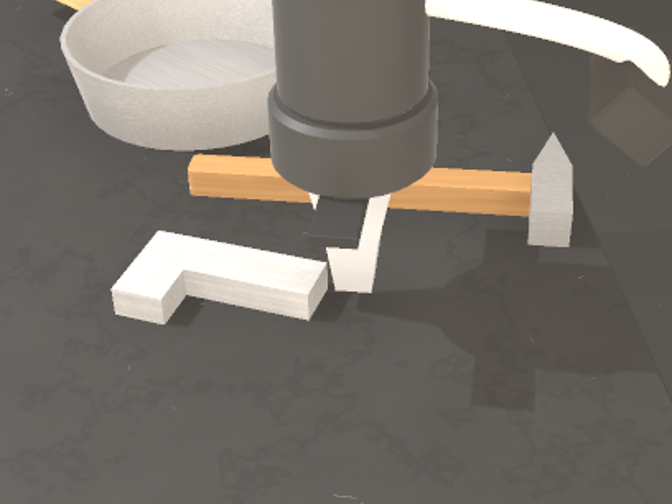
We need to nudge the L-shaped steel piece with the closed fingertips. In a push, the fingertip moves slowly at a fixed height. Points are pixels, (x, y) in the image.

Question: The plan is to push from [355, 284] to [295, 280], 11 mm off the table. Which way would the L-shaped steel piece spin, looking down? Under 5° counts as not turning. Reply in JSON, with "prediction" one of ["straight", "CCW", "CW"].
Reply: {"prediction": "straight"}
